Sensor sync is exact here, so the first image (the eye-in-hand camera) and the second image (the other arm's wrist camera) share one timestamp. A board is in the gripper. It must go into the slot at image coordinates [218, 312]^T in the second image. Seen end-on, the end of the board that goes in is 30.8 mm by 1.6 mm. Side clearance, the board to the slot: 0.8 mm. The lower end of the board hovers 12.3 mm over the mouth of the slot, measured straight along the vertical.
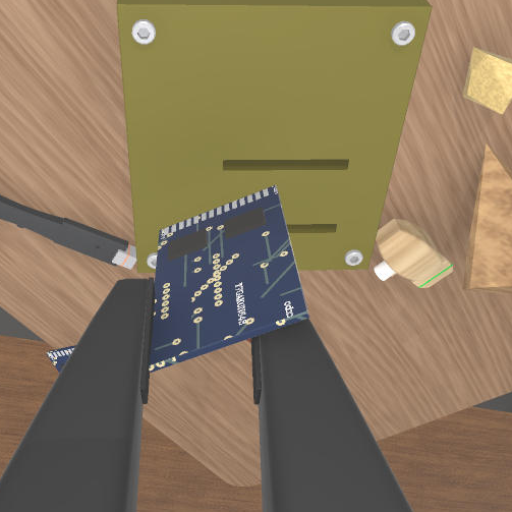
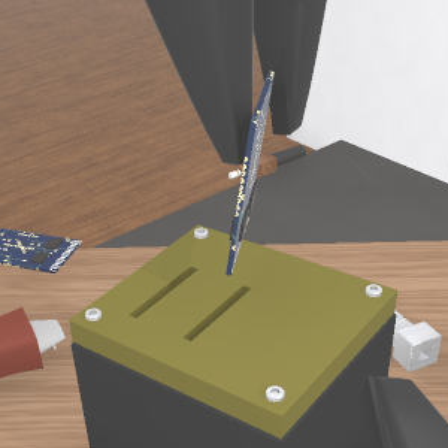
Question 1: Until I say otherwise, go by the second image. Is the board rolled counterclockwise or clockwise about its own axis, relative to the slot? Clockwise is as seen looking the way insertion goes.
Counterclockwise

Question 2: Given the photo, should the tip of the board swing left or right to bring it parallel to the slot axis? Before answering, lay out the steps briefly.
Tip at (237, 247)
50 mm back along its center line: (262, 97)
If it were straight, that would be at (235, 91)
The difference has a component of 27.2 px right
At about 3.69 px/mm, that's 27.2 / 3.69 = 7.4 mm
Its tail end leans asin(7.4 / 50) = 9° that way, so its tip points left
Final answer: Right

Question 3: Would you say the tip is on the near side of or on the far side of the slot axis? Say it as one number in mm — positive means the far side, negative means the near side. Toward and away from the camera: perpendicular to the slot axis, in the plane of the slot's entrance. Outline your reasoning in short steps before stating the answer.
The second image: tip at (237, 247), slot at (218, 312)
The first image: tip at (217, 210), slot at (286, 164)
Let g be the gap along the axis, d the offset away from the second image's camera, and s the offset to the right in the second image
s ≈ 6.4 mm
In the second image it looks 20.2 mm out along the axis: 0.81 g + 0.59 d - 0.01 s = 20.2
In the first image it looks -18.6 mm across the axis (right is positive): -0.95 d - 0.32 s = -18.6
Solving: g = 12.3 mm, d = 17.4 mm
Final answer: 17.4

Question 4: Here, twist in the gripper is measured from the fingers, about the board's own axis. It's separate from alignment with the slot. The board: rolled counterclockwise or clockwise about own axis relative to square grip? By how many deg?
Counterclockwise, 24°

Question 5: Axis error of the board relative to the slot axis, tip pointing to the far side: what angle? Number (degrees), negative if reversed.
4

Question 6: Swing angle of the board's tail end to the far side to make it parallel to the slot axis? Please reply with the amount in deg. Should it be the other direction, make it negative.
4

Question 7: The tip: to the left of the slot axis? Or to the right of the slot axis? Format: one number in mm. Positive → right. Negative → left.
6.4

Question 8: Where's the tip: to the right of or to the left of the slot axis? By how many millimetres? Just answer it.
Right, 6.4 mm
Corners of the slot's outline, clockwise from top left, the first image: (223, 160), (349, 159), (347, 169), (222, 170)
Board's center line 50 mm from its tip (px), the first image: (226, 340)
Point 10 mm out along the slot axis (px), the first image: (291, 187)
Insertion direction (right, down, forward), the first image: [-0.05, -0.66, 0.74]
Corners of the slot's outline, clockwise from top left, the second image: (182, 337), (243, 285), (251, 288), (191, 341)
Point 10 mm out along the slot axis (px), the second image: (217, 285)
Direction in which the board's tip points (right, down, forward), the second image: [-0.07, 0.72, 0.69]
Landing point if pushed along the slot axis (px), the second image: (237, 279)
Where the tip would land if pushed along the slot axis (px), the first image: (215, 181)
